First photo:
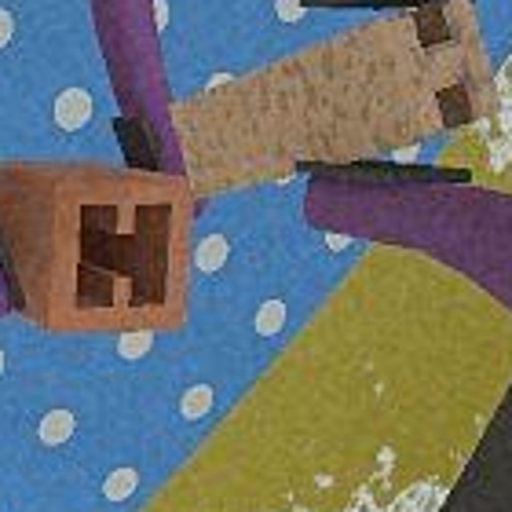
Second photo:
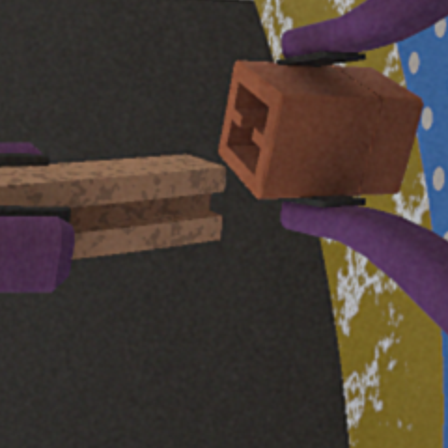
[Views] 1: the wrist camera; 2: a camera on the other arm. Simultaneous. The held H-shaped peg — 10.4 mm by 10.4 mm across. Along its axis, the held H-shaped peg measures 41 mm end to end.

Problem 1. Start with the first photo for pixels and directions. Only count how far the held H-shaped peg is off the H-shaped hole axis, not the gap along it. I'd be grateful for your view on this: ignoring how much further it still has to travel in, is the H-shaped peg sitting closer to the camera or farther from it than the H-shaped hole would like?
farther
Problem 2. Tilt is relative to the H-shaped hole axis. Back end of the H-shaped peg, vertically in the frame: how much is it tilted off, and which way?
11°, up
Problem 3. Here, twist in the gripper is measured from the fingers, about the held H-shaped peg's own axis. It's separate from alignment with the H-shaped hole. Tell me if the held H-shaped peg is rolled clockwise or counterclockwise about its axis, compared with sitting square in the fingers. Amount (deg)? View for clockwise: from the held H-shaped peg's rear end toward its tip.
counterclockwise, 15°
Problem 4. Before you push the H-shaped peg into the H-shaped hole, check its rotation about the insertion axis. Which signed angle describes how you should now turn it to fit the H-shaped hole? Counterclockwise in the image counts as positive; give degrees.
-15°
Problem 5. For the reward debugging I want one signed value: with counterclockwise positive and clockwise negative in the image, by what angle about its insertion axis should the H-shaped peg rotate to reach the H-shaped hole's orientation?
-15°
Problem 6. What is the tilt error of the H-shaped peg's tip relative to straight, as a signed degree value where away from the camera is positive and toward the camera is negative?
+3°
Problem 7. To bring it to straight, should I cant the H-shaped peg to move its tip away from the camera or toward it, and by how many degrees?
Tip toward the camera, 3°
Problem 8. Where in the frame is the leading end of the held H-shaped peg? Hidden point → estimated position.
(218, 140)
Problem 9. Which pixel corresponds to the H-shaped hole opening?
(124, 255)
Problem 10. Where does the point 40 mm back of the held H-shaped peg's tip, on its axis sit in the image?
(437, 67)
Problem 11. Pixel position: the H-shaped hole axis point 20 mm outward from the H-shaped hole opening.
(205, 280)
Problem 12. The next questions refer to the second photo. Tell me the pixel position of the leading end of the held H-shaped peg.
(206, 195)
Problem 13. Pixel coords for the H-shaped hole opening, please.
(246, 127)
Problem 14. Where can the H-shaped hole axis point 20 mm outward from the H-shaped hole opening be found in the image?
(137, 126)
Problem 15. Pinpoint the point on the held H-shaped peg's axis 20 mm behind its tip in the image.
(87, 207)
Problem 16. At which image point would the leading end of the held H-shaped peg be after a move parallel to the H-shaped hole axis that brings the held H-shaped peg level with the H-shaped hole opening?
(276, 193)
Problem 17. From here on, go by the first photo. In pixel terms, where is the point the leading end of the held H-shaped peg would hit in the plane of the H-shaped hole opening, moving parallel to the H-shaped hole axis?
(167, 135)
